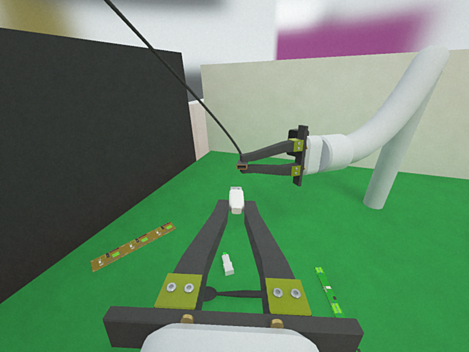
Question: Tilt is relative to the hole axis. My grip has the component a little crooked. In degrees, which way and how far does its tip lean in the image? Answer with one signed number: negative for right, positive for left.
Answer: 7°

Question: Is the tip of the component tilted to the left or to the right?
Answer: The tip is tilted to the left.
